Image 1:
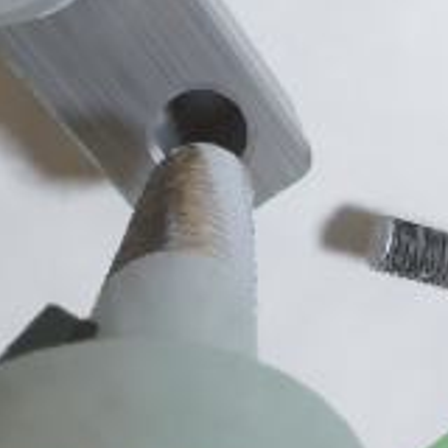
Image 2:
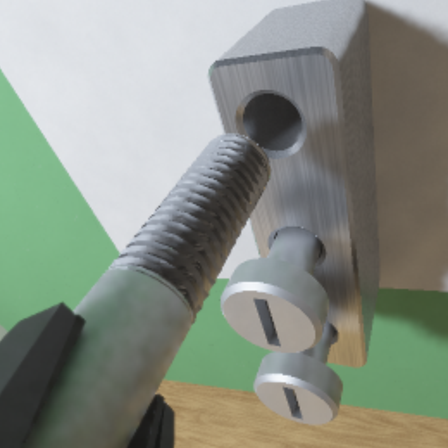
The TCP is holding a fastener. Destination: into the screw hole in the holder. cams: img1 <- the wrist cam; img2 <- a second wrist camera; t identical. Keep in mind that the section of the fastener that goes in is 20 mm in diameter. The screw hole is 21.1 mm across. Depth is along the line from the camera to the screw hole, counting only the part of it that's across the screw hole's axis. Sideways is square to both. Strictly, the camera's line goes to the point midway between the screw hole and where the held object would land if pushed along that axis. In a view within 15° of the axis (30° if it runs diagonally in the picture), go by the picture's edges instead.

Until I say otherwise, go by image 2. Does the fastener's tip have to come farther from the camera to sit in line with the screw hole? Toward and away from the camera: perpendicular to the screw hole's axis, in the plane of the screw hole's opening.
Yes

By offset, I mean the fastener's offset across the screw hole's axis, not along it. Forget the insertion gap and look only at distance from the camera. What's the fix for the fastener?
Move it away from the camera.
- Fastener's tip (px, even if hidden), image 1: (201, 190)
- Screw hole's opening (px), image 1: (202, 135)
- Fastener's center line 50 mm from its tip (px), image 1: (176, 323)
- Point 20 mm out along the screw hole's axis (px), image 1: (197, 158)
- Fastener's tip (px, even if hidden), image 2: (238, 163)
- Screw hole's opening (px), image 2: (270, 126)
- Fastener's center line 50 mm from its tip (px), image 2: (146, 303)
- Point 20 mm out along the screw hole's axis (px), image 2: (249, 157)
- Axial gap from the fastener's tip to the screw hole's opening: 29.6 mm
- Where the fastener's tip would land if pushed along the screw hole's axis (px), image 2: (270, 115)
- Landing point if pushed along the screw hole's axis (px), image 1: (208, 150)

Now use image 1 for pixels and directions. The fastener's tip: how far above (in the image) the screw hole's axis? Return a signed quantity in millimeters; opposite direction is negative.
-3.7

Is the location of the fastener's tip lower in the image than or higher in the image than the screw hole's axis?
Lower
